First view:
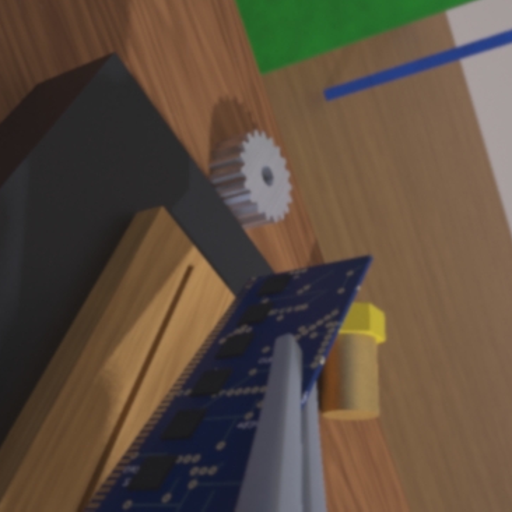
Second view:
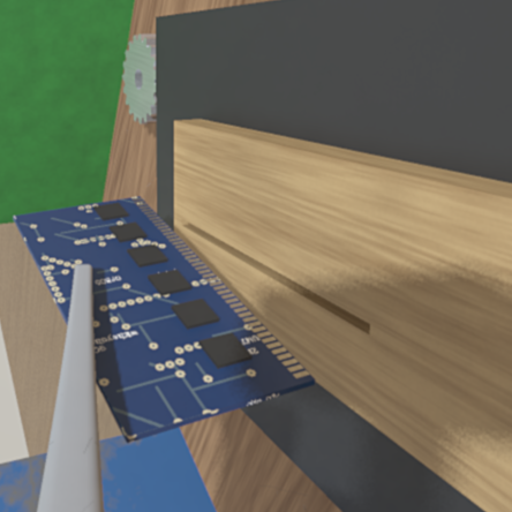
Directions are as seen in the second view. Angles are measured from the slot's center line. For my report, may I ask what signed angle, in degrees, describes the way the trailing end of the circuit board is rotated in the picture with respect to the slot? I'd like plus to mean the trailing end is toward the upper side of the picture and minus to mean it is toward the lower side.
-3°
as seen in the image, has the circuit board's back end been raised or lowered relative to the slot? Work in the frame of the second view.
it's been lowered.
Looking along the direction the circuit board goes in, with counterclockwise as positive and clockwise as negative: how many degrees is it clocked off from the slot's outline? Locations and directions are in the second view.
-14°
